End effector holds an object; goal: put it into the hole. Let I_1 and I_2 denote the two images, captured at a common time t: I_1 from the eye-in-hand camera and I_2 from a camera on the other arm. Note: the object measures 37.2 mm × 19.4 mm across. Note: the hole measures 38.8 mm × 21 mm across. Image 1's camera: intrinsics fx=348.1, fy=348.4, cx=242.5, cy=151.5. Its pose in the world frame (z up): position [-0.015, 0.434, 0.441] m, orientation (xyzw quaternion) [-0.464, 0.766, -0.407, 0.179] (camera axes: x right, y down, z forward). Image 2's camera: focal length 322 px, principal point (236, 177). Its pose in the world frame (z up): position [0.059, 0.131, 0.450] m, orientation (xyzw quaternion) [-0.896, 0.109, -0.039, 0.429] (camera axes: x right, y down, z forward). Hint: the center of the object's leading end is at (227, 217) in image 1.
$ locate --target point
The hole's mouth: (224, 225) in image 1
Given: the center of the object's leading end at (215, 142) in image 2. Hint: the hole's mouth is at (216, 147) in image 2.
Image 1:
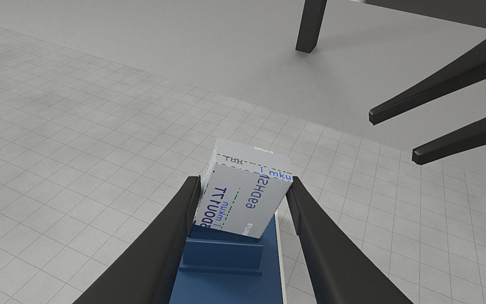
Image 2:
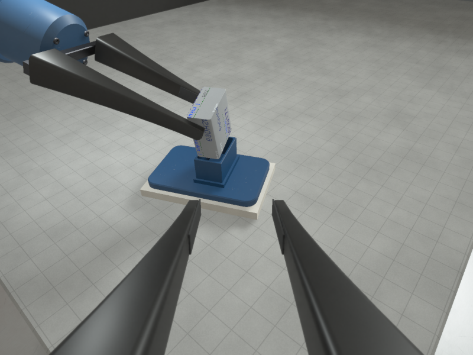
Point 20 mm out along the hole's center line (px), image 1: (227, 199)
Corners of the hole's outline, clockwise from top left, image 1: (191, 208), (259, 213), (260, 243), (186, 238)
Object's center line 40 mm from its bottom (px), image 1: (252, 163)
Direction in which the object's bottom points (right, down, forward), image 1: [-0.32, 0.74, 0.59]
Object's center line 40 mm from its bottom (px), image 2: (207, 105)
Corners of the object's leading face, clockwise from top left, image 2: (211, 126), (232, 128), (218, 159), (197, 156)
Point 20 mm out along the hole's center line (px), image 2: (214, 127)
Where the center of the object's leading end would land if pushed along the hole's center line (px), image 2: (215, 148)
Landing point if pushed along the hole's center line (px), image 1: (226, 225)
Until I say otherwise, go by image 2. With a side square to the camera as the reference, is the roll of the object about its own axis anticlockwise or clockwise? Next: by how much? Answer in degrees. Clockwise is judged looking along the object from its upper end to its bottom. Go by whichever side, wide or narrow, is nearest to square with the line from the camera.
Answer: Clockwise, 27°
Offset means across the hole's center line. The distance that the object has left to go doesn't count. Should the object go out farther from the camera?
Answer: Yes
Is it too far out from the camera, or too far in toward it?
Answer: Too far in toward the camera, 1.0 mm.
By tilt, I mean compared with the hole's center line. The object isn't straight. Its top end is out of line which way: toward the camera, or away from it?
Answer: toward
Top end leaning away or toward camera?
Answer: toward
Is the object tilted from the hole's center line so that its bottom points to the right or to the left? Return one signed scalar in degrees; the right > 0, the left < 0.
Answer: 6
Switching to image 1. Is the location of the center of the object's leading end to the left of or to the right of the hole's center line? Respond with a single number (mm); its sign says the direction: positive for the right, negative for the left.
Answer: 1.1
